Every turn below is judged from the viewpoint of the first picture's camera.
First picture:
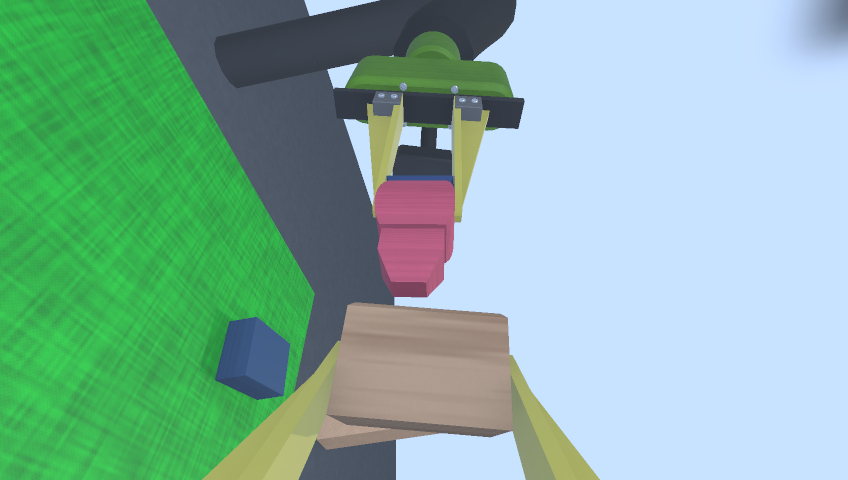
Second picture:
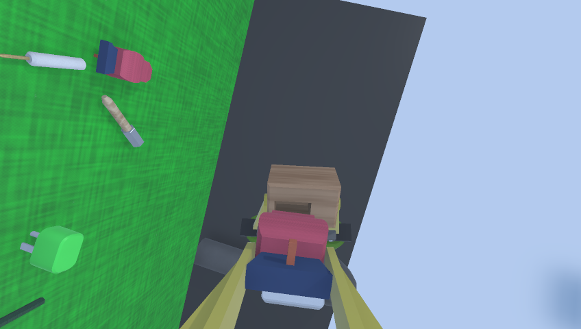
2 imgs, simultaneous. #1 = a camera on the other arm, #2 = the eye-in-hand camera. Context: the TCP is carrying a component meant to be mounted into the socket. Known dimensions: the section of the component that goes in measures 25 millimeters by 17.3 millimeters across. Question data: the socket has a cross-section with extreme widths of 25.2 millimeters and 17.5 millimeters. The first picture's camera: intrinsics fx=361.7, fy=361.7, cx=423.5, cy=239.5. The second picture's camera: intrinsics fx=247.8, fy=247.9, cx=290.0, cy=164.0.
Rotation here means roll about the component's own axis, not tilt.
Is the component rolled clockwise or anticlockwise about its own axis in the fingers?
Anticlockwise
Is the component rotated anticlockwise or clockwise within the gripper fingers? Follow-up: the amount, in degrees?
4° anticlockwise
